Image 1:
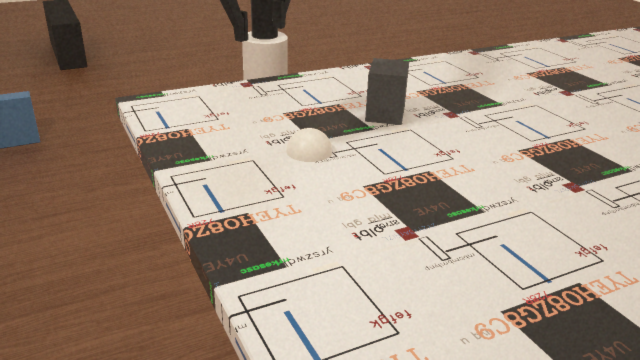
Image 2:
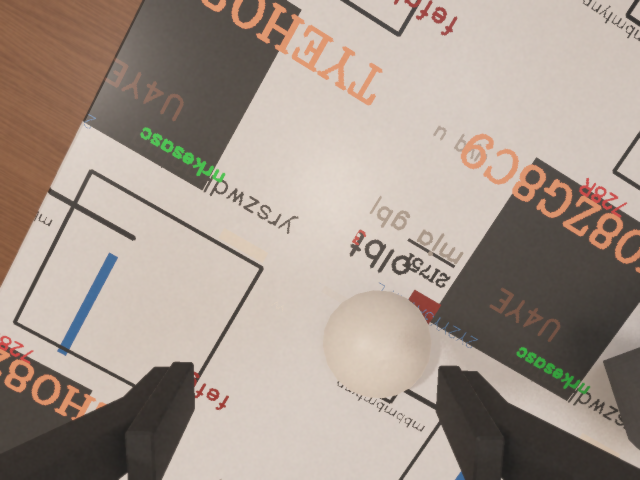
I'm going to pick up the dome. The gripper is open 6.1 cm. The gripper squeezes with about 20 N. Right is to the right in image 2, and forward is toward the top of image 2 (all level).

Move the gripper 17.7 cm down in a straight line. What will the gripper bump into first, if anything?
The table
